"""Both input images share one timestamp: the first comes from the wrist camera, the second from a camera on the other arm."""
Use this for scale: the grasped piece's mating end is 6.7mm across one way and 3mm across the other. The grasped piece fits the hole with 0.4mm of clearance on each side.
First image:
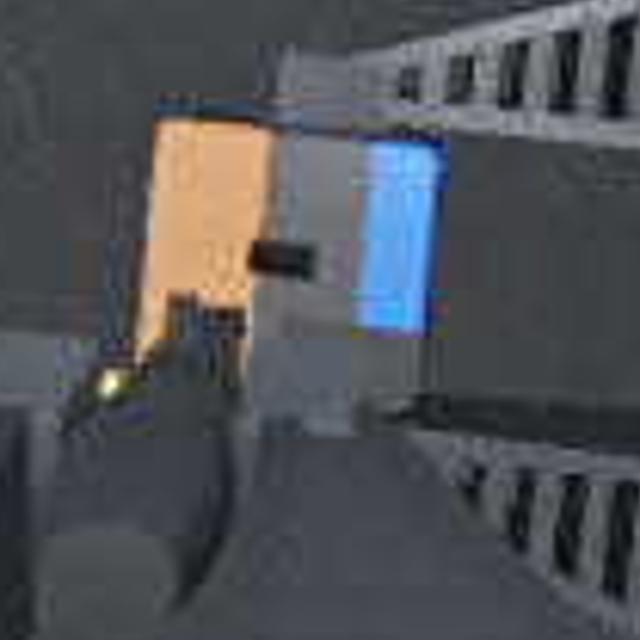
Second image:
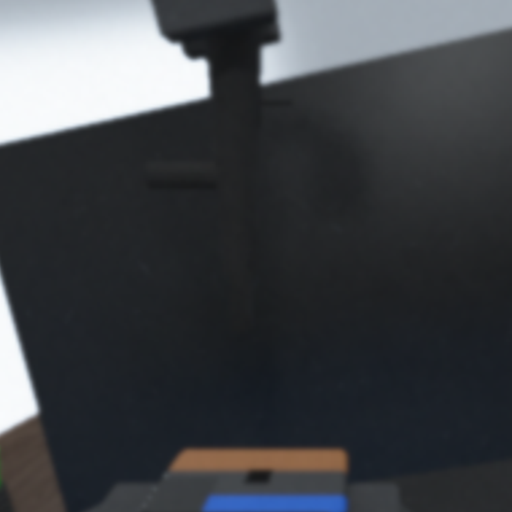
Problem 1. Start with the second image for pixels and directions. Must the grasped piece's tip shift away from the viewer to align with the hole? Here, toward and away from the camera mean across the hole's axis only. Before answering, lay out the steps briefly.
The second image: tip at (242,327), hole at (258,476)
The first image: tip at (213,317), hole at (281,259)
Let g be the gap along the axis, d the offset away from the second image's camera, and s the offset to the right in the second image
s ≈ -2.1 mm
In the second image it looks 24.5 mm out along the axis: 0.95 g + 0.32 d = 24.5
In the first image it looks -0.8 mm across the axis (right is positive): -0.69 d - 0.72 s = -0.8
Solving: g = 24.7 mm, d = 3.4 mm
Final answer: No

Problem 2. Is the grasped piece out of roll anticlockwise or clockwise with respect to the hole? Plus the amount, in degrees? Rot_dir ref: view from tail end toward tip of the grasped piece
Anticlockwise, 4°

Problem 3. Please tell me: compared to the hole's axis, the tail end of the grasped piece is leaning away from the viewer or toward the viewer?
Toward

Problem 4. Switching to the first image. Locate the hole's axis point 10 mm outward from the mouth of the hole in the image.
(267,273)

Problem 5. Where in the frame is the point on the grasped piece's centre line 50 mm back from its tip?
(161,444)

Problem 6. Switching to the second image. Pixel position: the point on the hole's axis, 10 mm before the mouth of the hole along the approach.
(257,418)

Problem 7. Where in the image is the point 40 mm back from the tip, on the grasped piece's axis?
(234,67)

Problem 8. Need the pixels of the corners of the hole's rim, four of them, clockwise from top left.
(250,469), (272,469), (267,483), (244,483)

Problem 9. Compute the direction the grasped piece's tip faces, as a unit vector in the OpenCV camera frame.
[-0.01, 0.95, 0.31]

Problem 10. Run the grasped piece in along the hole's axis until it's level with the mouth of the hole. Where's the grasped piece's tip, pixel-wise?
(246,470)

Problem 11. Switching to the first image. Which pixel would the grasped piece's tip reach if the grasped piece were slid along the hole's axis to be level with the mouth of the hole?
(253,278)
